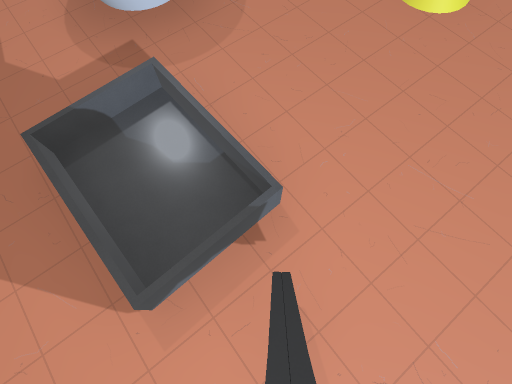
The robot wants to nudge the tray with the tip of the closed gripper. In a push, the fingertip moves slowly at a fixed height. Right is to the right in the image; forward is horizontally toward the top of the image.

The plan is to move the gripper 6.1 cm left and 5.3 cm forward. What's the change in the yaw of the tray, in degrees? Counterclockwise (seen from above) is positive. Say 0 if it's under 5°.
0

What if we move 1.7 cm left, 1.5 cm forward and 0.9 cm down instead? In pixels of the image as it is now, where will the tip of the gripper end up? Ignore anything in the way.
(246, 249)

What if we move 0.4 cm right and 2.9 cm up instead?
(298, 268)

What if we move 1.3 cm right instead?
(308, 277)

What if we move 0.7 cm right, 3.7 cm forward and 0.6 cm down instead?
(290, 206)
